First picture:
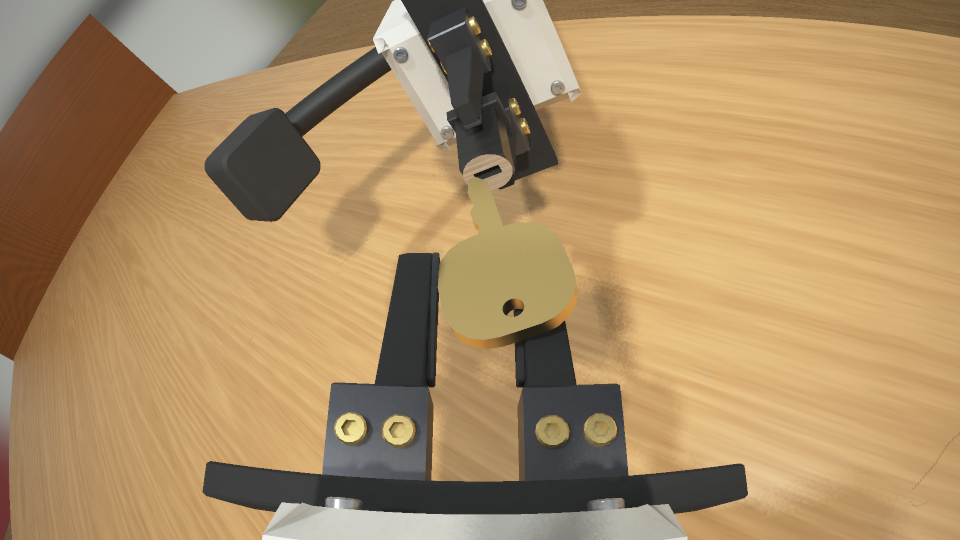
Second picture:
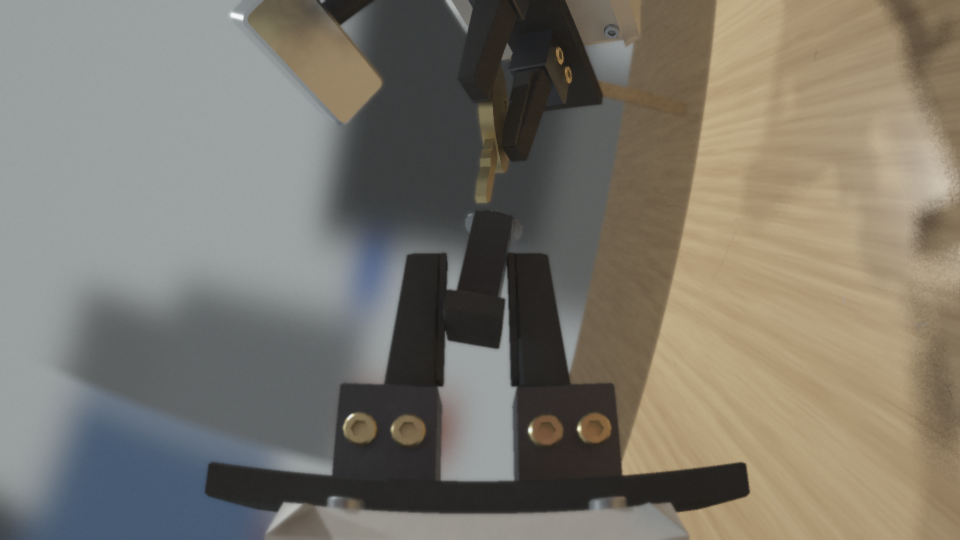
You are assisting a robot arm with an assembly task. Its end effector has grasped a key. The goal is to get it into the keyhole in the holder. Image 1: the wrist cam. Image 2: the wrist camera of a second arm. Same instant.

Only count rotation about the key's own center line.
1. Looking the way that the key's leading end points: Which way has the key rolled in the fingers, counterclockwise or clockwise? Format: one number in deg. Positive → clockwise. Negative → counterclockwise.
-15
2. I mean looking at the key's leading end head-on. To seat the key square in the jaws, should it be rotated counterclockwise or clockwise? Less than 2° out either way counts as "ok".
Counterclockwise
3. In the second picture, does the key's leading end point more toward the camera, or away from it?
Toward
